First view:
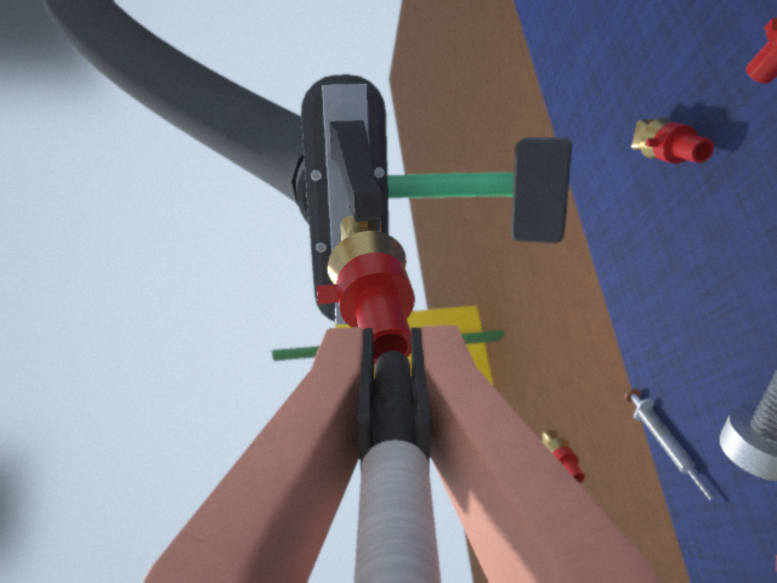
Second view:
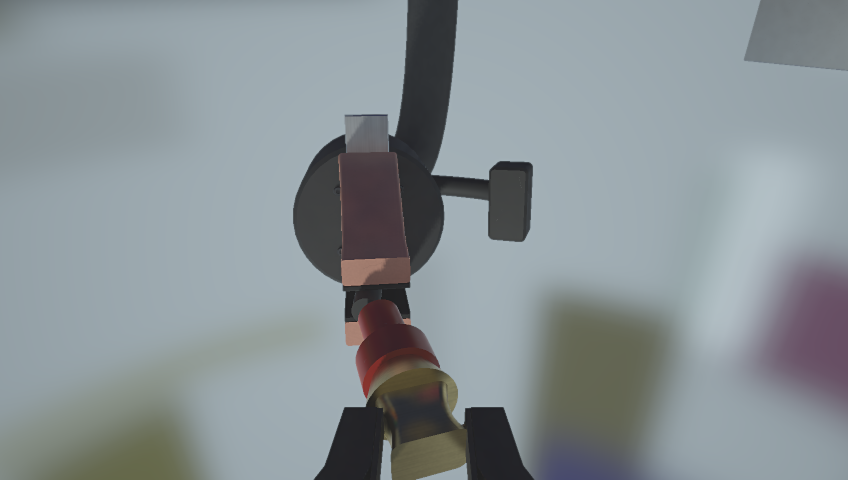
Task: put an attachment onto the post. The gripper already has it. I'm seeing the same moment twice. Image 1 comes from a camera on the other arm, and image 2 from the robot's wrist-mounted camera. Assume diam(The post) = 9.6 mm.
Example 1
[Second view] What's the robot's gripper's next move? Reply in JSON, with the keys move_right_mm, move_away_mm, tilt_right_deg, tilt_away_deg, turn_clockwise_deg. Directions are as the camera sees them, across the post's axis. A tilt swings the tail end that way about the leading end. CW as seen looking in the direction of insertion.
{"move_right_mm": -4.7, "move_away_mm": -0.2, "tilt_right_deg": -17, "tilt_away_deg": -7, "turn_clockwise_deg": 0}
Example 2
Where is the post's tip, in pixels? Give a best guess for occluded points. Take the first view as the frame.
(392, 366)
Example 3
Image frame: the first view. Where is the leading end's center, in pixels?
(389, 348)
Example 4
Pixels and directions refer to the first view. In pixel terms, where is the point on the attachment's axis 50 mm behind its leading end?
(364, 252)
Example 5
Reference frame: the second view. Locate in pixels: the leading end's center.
(378, 316)
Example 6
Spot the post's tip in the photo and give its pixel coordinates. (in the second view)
(365, 311)
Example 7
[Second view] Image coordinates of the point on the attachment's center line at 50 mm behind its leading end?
(421, 430)
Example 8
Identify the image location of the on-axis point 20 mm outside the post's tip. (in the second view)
(360, 341)
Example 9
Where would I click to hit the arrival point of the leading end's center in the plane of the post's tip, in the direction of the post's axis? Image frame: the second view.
(378, 313)
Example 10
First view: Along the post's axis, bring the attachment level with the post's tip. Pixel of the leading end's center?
(389, 351)
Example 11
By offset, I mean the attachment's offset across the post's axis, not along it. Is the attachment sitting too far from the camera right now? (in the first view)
No
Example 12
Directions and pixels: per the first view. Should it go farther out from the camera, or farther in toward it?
Farther out from the camera, 4.6 mm.
